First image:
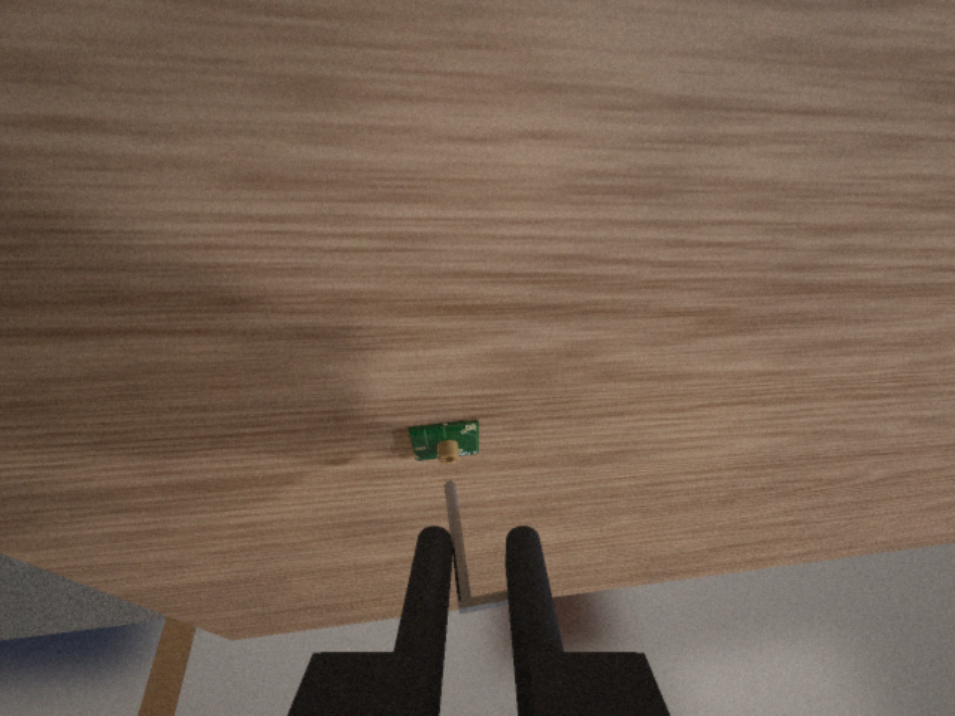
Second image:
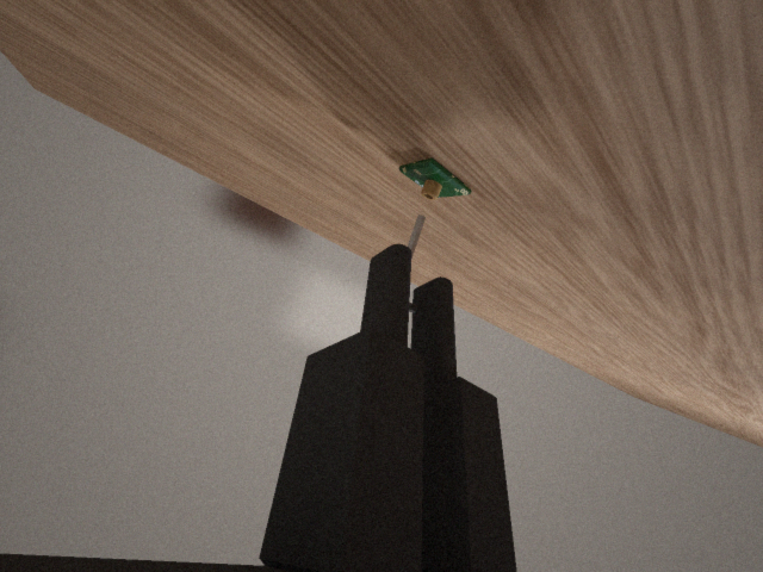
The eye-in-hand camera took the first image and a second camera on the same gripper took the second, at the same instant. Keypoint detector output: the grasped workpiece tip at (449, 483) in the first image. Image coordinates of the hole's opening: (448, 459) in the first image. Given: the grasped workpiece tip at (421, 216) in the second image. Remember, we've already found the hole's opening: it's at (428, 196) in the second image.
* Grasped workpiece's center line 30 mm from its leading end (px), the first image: (464, 598)
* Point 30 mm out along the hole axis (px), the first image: (459, 567)
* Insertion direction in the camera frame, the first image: [-0.13, -0.77, 0.63]
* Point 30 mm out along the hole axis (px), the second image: (396, 273)
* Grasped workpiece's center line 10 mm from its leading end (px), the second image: (412, 242)
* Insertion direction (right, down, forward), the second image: [0.39, -0.92, 0.05]
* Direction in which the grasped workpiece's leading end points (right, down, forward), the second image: [0.33, -0.94, 0.09]
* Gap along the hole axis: 8 mm
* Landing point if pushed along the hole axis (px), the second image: (430, 195)
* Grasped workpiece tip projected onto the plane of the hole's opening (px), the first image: (447, 457)
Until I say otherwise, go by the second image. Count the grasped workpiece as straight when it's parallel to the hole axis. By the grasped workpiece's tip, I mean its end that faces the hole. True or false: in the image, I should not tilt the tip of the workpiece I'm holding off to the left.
True
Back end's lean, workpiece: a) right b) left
a
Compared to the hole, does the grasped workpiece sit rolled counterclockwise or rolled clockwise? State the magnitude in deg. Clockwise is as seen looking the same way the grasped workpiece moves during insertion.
Can't tell exactly from this view: somewhere between 29° clockwise and 19° counterclockwise. I'd look again from closer, or from another side.
